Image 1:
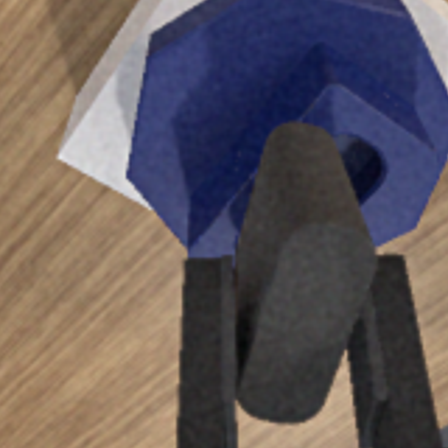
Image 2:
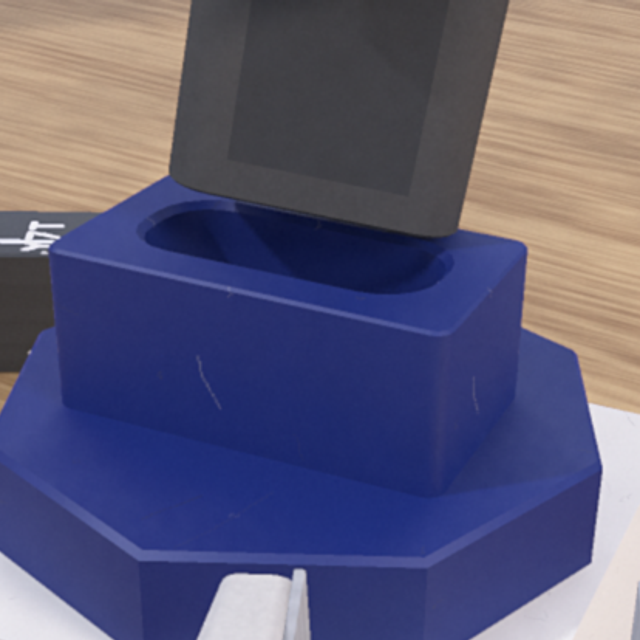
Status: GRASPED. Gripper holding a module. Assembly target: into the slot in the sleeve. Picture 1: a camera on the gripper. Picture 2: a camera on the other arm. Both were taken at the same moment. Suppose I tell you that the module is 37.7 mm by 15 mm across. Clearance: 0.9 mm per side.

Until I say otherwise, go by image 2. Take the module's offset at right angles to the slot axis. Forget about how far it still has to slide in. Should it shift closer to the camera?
Yes
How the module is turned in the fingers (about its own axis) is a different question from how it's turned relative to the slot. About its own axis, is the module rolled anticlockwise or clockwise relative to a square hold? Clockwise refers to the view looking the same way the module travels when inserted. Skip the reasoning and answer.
clockwise
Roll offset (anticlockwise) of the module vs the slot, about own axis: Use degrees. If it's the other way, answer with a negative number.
+22
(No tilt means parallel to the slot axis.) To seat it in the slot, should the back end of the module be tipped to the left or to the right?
left
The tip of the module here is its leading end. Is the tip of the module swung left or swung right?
It's swung left.
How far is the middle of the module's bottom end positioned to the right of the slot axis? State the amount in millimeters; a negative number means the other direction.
+3
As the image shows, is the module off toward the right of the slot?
Yes
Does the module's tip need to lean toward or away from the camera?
It needs to lean away from the camera.
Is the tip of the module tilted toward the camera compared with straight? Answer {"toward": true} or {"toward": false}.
{"toward": true}
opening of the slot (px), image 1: (308, 209)
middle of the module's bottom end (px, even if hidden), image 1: (283, 205)
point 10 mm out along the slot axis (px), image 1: (313, 236)
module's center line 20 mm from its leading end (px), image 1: (290, 248)
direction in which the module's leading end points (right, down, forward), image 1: [-0.01, -0.44, 0.90]
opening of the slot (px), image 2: (294, 244)
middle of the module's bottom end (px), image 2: (315, 198)
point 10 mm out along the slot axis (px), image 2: (294, 168)
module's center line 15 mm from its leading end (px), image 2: (335, 85)
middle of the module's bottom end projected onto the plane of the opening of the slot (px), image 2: (315, 225)
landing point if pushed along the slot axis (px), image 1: (282, 195)
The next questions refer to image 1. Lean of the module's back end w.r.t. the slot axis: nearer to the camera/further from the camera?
nearer
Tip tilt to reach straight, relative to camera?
10° toward the camera.
